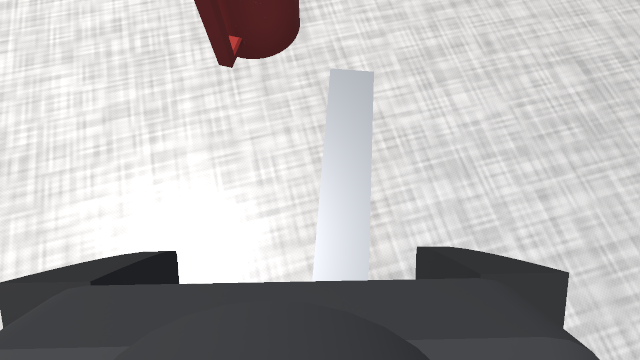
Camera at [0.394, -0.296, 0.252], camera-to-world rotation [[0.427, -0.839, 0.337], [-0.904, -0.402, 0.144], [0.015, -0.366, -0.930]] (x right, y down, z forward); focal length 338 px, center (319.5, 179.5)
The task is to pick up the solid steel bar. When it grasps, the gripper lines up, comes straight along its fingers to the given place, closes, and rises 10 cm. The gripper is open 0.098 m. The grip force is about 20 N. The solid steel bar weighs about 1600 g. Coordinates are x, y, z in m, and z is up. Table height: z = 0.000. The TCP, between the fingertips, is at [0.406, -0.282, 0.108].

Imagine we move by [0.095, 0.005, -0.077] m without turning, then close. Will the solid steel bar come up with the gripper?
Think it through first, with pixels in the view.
Open fingertips: [287, 158] and [422, 156]
Their height above the table: 0.031 m
Way in: clear.
The fingers overlap it by 0.001 m from their tips.
They meet a corner or a slope.
That's too steep for friction to hold.
Answer: No.

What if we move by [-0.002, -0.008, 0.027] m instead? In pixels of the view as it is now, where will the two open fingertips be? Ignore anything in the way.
[165, 278] and [459, 272]
